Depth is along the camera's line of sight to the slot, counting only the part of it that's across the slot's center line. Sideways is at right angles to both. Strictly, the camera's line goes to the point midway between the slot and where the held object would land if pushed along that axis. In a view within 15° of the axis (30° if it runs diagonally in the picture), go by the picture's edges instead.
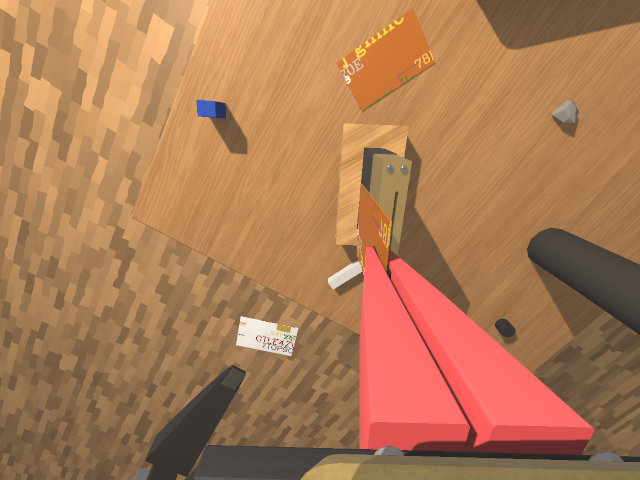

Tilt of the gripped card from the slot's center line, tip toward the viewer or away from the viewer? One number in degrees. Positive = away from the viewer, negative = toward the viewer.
-1
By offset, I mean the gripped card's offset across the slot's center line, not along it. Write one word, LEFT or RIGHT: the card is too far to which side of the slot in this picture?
LEFT
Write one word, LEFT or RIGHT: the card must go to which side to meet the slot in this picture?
RIGHT
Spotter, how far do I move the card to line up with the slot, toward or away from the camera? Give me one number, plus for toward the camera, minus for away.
-17.9 mm
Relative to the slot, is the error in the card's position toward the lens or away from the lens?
Toward the lens
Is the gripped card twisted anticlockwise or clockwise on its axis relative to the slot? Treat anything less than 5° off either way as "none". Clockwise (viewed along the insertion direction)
none
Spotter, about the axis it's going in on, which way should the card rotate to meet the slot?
Clockwise
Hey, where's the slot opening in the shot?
[391, 227]
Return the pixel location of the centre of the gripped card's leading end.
[358, 219]
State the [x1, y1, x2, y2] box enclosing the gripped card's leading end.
[356, 185, 361, 251]
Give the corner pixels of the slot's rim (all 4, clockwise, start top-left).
[395, 191], [398, 192], [388, 260], [386, 260]
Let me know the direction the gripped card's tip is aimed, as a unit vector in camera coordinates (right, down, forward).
[-0.02, -0.37, 0.93]
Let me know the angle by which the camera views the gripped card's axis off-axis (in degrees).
20°
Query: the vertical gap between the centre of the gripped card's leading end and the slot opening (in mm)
1.5 mm
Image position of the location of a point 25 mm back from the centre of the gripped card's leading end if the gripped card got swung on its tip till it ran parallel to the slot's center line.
[362, 231]
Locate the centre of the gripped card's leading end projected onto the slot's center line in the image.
[392, 228]
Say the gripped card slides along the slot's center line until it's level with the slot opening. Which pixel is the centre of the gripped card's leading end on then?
[358, 219]
